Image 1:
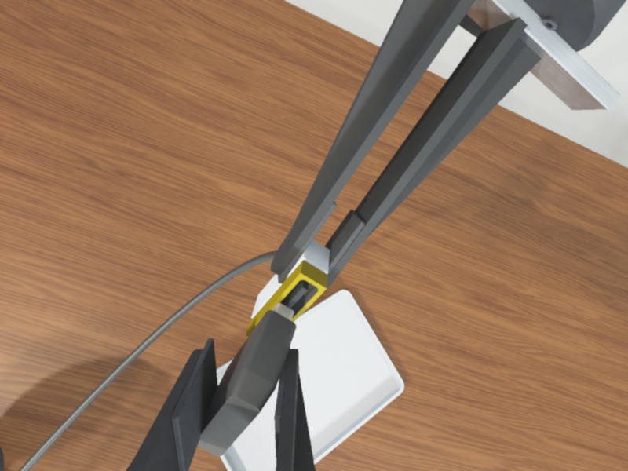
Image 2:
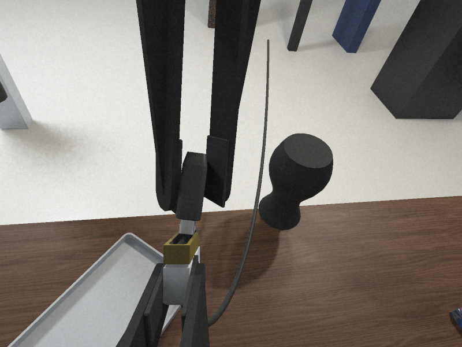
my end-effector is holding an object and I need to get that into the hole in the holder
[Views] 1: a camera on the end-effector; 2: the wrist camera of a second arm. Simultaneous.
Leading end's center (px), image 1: (265, 334)
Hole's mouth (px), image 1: (283, 313)
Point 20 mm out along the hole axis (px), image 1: (273, 359)
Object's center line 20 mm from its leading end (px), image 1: (246, 378)
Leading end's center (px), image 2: (188, 228)
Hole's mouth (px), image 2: (184, 236)
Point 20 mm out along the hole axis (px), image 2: (184, 193)
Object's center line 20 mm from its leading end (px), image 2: (193, 189)
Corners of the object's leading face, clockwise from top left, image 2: (184, 223), (196, 225), (193, 235), (178, 233)
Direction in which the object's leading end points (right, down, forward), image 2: [-0.12, 0.99, -0.06]
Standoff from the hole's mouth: 1.5 mm
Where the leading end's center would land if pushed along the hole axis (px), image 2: (188, 231)
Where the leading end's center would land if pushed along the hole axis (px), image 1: (266, 331)
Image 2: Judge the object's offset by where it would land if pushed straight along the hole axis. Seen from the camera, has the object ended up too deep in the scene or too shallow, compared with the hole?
Too deep
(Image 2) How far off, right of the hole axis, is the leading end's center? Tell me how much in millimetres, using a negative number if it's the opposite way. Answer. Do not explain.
2.0
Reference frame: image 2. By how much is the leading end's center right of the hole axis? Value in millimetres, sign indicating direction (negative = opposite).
2.0
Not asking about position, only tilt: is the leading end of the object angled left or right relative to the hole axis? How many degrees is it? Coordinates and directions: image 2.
Left, 7.0 deg
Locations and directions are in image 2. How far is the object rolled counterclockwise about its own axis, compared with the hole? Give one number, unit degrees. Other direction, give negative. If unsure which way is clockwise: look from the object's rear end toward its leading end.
5.1
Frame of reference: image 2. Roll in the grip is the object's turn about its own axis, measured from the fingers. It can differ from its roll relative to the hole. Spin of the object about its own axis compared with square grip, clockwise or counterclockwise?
Clockwise
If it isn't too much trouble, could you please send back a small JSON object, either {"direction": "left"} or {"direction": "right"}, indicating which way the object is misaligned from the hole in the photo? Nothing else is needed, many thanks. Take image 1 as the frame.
{"direction": "left"}
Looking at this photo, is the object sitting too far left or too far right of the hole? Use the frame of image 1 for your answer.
It's sitting too far left.
